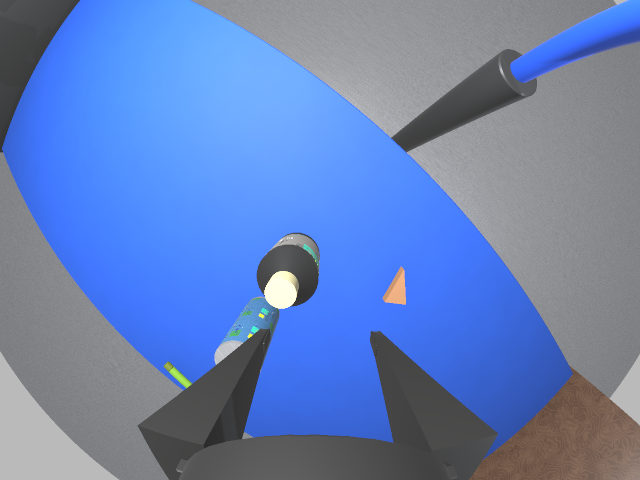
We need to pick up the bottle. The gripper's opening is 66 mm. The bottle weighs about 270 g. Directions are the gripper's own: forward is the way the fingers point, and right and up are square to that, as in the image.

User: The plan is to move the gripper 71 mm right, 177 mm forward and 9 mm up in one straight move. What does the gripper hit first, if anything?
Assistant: Nothing

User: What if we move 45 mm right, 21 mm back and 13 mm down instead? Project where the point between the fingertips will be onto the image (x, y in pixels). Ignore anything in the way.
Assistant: (391, 369)

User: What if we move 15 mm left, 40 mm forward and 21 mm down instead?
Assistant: (302, 333)

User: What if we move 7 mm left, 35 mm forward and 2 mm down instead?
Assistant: (311, 315)

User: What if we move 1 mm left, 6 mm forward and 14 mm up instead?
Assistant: (318, 313)
